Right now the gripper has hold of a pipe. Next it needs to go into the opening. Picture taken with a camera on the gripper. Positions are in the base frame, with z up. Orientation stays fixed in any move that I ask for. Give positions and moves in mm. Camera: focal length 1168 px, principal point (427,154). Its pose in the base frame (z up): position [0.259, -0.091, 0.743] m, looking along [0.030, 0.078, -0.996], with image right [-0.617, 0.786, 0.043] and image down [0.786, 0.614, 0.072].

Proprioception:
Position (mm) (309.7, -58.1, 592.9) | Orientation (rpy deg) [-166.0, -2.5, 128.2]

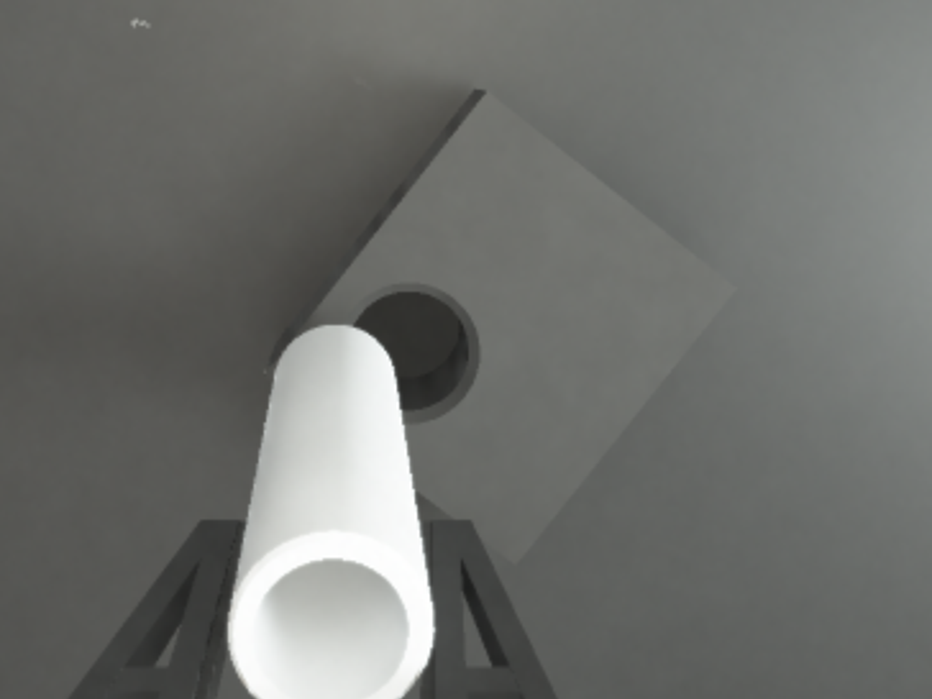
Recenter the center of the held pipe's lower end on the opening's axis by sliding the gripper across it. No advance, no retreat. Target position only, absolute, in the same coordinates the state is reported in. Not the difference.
(298.0, -49.9, 592.9)
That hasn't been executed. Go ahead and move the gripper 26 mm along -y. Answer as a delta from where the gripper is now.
(0.0, -26.0, 0.0)
